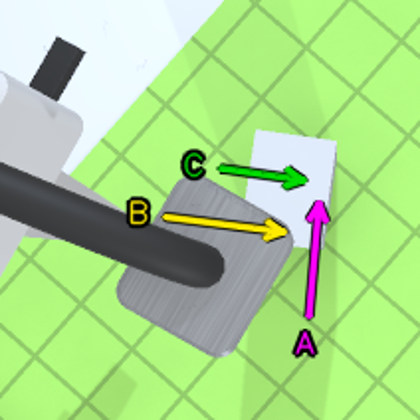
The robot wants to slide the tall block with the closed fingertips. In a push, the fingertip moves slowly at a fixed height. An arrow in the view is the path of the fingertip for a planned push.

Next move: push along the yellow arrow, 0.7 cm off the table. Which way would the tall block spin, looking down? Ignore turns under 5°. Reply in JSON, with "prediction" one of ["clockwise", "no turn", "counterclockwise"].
{"prediction": "counterclockwise"}
